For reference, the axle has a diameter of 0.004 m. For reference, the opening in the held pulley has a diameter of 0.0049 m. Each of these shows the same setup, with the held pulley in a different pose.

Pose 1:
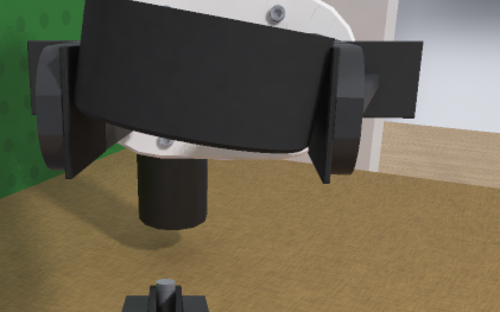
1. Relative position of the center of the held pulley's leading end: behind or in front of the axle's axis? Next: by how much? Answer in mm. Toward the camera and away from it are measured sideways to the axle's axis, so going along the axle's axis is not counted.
in front, 4 mm
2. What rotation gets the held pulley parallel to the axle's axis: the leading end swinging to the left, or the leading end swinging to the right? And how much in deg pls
right, 10°
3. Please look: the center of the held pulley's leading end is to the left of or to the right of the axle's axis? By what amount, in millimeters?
right, 5 mm
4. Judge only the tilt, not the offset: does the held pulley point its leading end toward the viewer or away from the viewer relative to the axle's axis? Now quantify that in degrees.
away, 2°
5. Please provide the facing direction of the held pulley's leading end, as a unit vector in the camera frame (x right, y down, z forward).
[-0.17, 0.90, 0.39]

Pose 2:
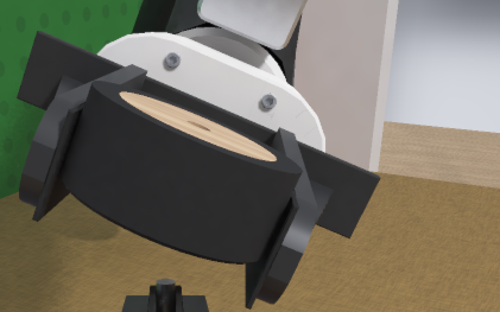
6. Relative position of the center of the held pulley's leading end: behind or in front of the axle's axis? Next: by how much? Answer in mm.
behind, 4 mm
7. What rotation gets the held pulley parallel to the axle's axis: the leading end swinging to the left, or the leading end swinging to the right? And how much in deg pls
right, 22°
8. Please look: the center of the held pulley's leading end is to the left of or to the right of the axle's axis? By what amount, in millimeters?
left, 1 mm
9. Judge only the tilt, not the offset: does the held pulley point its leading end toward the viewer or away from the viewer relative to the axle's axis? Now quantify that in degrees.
away, 2°
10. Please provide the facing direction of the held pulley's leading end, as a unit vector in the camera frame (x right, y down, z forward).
[-0.37, 0.85, 0.38]

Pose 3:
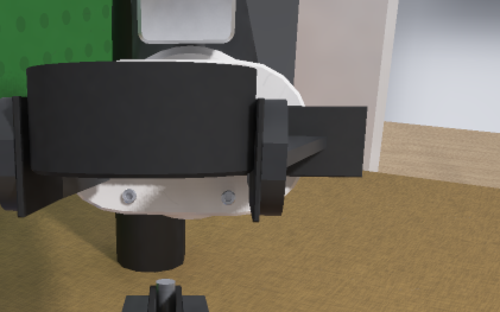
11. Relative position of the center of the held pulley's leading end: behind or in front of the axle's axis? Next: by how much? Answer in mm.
behind, 4 mm
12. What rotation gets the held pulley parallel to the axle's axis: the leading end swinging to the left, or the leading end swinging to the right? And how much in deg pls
0°
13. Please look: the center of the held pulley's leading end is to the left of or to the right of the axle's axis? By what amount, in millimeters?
left, 4 mm
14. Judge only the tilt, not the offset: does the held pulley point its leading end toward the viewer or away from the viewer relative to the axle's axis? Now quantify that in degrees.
toward, 6°
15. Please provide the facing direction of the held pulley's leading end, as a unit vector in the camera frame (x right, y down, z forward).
[0.00, 0.96, 0.27]

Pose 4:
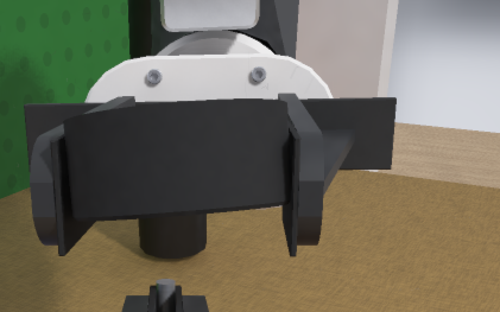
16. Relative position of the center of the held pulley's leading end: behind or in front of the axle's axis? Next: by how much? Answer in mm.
behind, 3 mm
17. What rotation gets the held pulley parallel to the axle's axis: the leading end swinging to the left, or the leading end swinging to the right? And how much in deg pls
left, 5°
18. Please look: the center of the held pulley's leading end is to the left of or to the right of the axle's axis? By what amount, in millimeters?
right, 3 mm
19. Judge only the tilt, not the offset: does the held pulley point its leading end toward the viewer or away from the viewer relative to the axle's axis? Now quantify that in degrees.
toward, 10°
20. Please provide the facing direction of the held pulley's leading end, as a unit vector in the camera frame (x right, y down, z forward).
[0.08, 0.98, 0.20]

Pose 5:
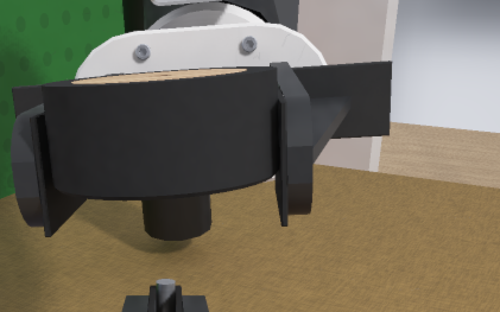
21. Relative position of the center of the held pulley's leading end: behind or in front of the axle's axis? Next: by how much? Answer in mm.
behind, 1 mm
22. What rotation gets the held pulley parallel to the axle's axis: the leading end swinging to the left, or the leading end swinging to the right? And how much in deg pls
left, 4°
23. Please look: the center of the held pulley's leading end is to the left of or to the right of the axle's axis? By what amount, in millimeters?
0 mm
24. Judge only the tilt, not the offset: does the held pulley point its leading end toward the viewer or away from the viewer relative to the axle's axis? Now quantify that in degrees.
0°
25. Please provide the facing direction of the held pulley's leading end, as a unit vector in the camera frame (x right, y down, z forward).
[0.07, 0.93, 0.37]

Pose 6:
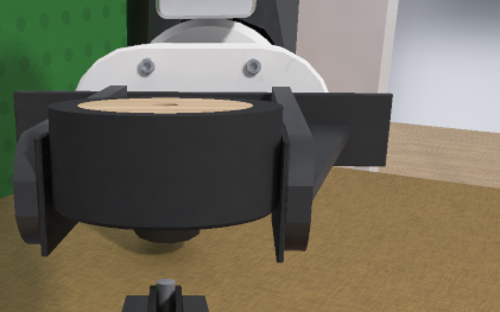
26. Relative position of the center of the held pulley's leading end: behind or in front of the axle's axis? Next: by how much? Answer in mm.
0 mm
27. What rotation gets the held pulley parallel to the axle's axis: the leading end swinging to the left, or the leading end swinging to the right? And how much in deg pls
0°
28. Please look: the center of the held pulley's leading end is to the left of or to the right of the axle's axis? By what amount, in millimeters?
0 mm
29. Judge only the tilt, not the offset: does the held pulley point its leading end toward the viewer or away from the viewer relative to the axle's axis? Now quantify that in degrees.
0°
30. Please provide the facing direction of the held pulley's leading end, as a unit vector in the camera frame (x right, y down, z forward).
[0.00, 0.93, 0.37]

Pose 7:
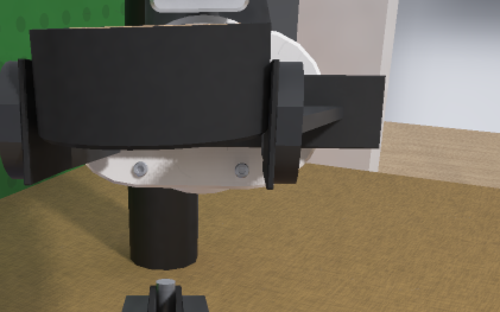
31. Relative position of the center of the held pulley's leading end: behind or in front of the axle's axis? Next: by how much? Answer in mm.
behind, 1 mm
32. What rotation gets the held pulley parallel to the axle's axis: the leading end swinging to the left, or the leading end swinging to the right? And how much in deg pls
left, 2°
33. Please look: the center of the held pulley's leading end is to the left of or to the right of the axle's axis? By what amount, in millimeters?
left, 2 mm
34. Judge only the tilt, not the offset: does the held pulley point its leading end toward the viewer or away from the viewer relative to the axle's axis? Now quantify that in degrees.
away, 1°
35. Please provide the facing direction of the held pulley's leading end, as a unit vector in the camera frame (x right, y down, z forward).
[0.03, 0.92, 0.39]

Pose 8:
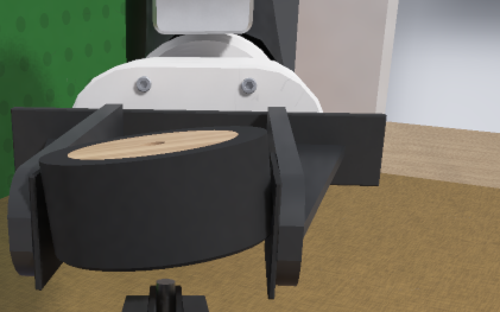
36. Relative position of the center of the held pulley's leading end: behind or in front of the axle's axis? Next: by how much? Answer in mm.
0 mm
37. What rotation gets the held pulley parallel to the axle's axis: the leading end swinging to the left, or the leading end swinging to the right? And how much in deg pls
left, 7°
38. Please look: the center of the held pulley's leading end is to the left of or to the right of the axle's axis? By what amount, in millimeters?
0 mm
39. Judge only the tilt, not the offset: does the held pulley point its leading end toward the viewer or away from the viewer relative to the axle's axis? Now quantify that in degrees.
toward, 1°
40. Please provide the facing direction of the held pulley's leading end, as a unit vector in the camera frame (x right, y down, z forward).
[0.12, 0.93, 0.36]
